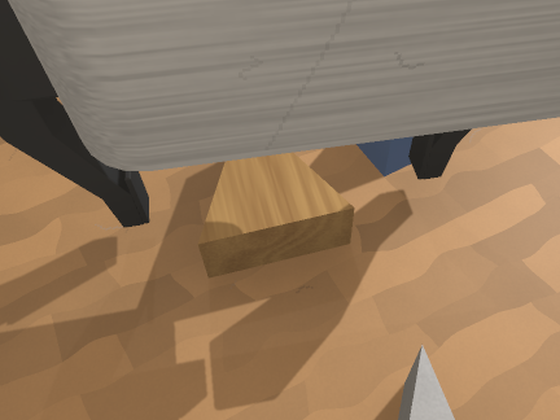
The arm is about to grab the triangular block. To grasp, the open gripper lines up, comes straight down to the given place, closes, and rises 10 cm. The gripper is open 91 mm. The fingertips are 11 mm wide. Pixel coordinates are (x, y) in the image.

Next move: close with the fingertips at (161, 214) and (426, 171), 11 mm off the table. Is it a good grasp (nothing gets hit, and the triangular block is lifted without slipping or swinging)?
Yes
